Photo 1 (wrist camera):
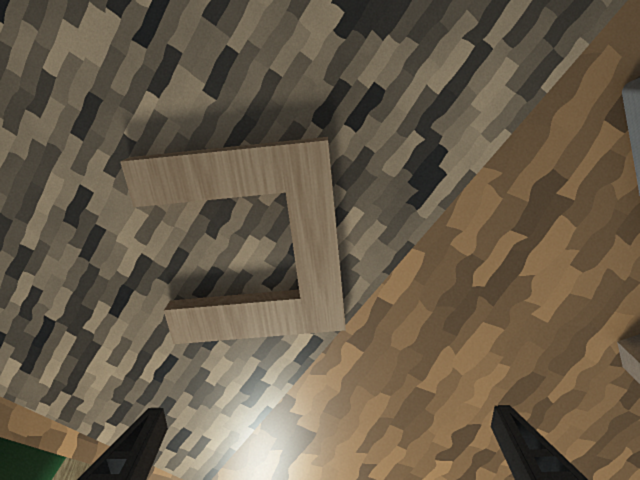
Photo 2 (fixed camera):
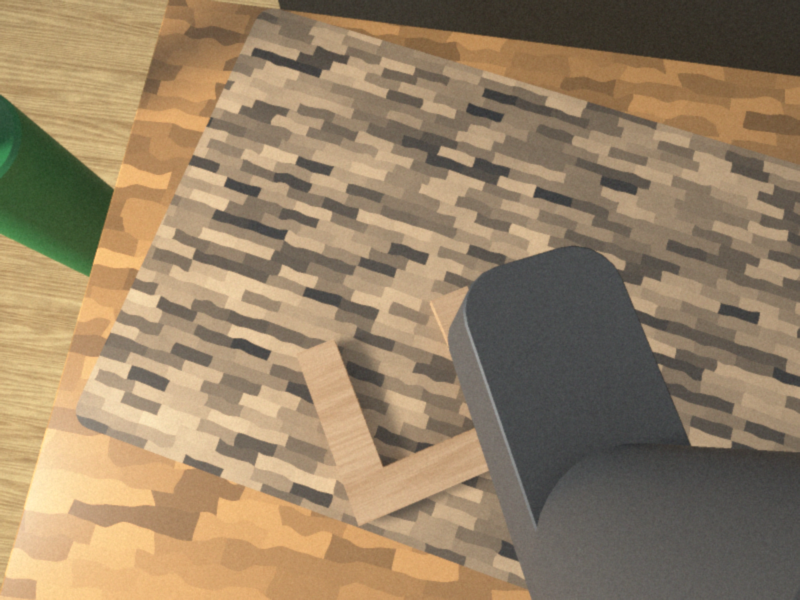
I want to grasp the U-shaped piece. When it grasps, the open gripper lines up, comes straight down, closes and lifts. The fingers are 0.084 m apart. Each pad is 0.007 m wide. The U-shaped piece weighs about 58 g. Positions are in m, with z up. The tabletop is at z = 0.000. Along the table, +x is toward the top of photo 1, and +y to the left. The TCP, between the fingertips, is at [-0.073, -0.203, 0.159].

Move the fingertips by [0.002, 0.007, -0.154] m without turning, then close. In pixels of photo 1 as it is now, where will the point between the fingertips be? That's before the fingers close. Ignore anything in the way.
[314, 211]

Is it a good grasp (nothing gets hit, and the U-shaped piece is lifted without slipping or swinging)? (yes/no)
yes

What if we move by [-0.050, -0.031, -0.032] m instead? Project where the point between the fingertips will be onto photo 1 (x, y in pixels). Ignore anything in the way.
[408, 452]

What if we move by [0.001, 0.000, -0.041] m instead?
[328, 322]

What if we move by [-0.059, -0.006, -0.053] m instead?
[340, 422]

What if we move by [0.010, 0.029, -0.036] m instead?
[239, 308]
